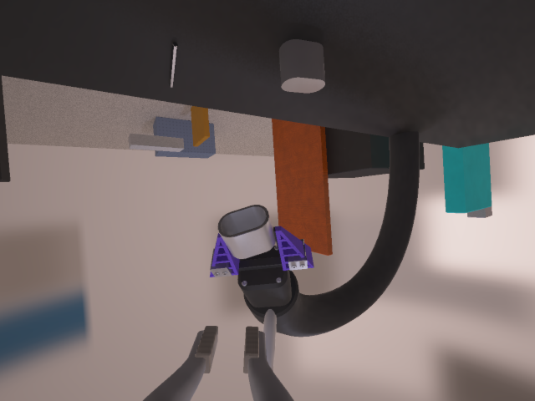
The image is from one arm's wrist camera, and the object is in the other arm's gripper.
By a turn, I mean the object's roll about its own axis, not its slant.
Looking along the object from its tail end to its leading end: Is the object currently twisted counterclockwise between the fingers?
no
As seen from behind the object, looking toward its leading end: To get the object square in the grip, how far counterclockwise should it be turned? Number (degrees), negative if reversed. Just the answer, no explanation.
12.7
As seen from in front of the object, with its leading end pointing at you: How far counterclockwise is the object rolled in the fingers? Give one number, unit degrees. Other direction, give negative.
12.7
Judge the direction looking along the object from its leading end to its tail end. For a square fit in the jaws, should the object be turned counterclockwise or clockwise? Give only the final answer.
clockwise
